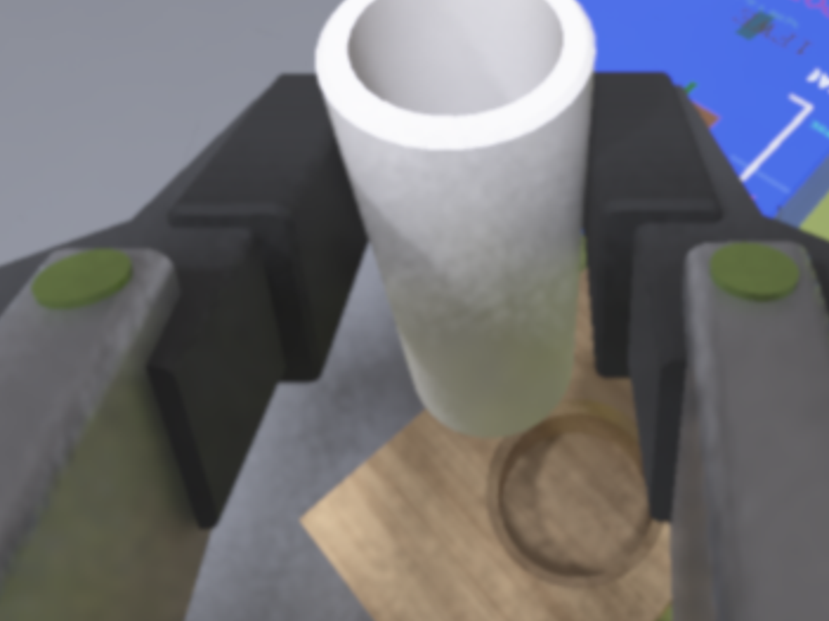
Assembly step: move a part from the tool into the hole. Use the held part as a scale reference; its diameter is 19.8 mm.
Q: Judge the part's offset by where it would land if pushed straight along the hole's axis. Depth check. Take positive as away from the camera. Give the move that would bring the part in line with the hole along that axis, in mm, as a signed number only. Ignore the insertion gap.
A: -6.9

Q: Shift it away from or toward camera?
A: Toward

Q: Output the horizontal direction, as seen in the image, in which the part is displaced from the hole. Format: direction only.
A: left
